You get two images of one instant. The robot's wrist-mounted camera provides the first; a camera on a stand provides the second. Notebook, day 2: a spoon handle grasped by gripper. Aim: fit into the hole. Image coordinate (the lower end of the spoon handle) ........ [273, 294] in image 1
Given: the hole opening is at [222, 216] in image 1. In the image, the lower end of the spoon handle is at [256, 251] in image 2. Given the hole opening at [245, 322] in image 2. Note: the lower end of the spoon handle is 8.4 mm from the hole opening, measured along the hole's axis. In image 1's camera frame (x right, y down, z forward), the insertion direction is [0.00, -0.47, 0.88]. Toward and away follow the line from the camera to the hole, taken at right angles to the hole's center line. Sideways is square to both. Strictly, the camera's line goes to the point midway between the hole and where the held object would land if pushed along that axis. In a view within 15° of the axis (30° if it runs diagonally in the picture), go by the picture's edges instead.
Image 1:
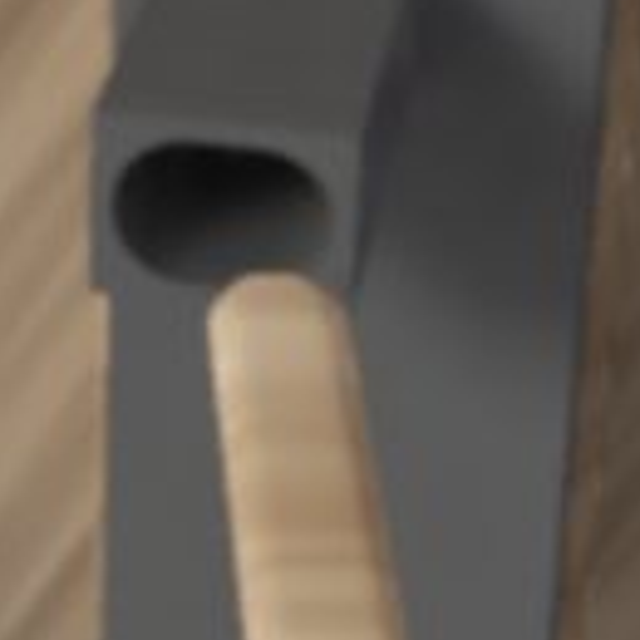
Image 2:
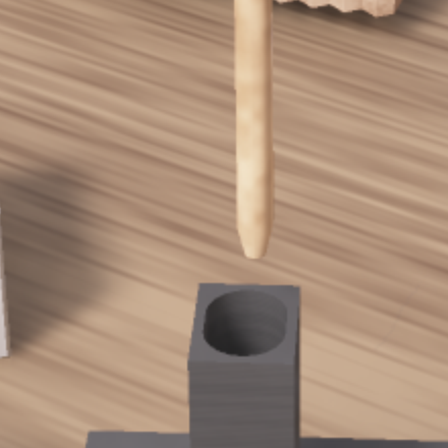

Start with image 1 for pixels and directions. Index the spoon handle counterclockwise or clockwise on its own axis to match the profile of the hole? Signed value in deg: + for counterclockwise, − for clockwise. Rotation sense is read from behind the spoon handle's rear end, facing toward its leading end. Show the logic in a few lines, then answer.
Across its leading end, its midline runs from [233, 294] to [313, 294]
Matched to the hole, that would run from [233, 294] to [313, 294]
So it's rolled about 0°
Answer: 0

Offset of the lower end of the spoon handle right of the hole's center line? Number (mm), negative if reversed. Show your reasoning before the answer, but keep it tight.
Leading end at [273, 294], hole at [222, 216]
Gap along the axis ≈ 8.4 mm
Pushed straight in, it lands at [291, 239]
Its miss has a component of 72.3 px right
Scale that way ≈ 14.75 px/mm
Offset = 72.3 / 14.75 = 4.9 mm
Answer: 4.9

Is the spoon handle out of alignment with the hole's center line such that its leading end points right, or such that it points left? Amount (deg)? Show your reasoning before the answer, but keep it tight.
Leading end at [273, 294]
30 mm back along its center line: [308, 522]
If it were straight, that would be at [201, 525]
The difference has a component of 101.1 px right
At about 16.99 px/mm, that's 101.1 / 16.99 = 6.0 mm
Its rear end leans asin(6.0 / 30) = 12° that way, so its leading end points left
Answer: 12° left
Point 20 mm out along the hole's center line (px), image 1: [173, 353]
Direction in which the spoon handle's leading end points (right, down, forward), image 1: [-0.21, -0.46, 0.86]
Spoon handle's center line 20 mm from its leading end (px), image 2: [254, 108]
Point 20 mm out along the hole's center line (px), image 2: [243, 196]
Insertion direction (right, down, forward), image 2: [-0.01, 0.82, 0.58]
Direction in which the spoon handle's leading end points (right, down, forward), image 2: [0.00, 0.92, 0.39]
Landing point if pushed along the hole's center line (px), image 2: [256, 302]

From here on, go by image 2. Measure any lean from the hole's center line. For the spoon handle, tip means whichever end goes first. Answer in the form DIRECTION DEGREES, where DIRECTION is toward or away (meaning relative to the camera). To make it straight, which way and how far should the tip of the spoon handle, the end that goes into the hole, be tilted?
away 12

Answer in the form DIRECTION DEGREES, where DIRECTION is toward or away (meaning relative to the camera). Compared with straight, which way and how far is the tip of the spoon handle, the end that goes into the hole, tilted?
toward 12
